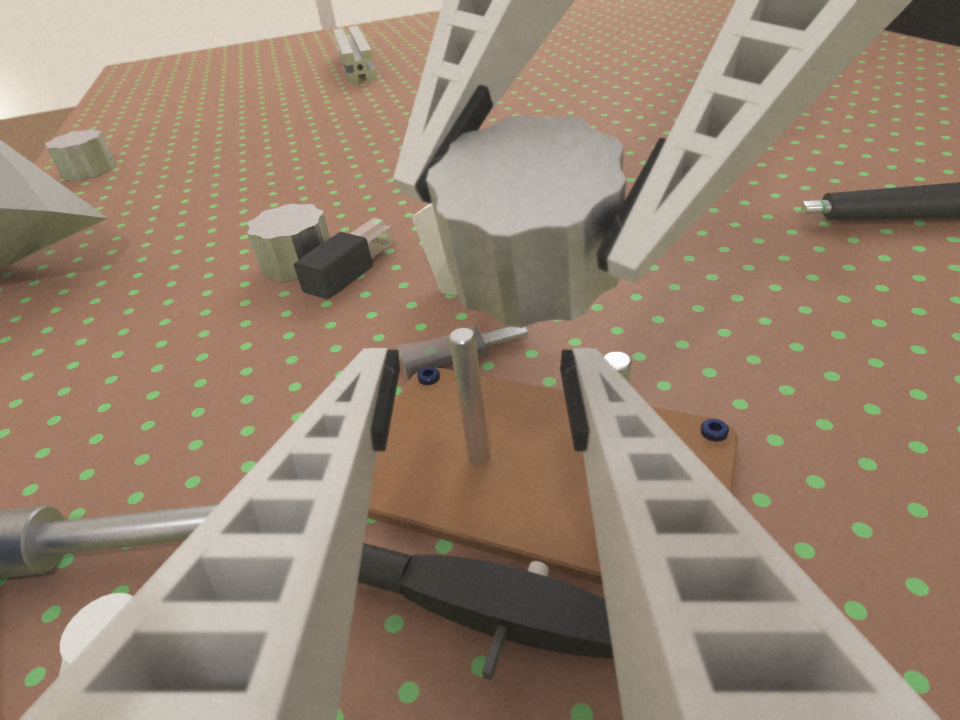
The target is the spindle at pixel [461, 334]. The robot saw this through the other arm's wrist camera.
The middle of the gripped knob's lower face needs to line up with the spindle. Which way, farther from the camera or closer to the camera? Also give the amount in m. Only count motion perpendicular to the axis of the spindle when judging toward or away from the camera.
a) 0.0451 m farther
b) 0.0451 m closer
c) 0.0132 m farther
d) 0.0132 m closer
c
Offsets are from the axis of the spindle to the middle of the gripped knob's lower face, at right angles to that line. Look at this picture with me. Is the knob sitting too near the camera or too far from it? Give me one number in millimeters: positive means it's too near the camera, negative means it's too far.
+13.2 mm
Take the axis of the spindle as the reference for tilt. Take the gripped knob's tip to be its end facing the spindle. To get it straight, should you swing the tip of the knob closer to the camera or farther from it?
closer
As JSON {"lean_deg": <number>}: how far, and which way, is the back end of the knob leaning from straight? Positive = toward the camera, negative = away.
{"lean_deg": 12.5}
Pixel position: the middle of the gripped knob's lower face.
(534, 263)
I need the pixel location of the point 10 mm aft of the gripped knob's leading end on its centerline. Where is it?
(529, 215)
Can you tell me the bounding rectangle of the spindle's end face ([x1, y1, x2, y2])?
[448, 327, 474, 342]
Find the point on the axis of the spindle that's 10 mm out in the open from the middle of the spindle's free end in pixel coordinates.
(455, 293)
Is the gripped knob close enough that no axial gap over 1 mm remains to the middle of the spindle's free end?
no
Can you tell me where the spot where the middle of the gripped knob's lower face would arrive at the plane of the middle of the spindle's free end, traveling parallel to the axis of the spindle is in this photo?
(539, 368)
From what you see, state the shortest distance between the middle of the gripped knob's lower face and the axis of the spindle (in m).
0.0196
